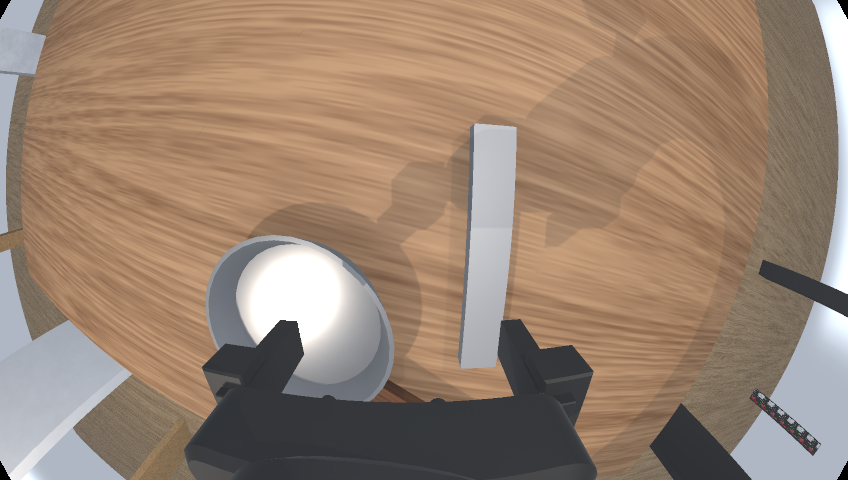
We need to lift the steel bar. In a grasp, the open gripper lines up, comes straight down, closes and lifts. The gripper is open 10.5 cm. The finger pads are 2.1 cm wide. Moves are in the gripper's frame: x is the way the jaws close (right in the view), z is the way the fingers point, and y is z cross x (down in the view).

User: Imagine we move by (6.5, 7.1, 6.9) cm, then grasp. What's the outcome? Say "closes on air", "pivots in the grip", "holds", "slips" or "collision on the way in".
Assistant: pivots in the grip

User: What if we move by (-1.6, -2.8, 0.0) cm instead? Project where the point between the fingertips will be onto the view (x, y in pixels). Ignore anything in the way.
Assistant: (362, 292)

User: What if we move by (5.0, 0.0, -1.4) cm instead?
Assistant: (501, 352)

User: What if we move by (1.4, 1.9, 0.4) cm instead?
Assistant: (424, 365)

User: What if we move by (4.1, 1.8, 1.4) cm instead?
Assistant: (471, 352)
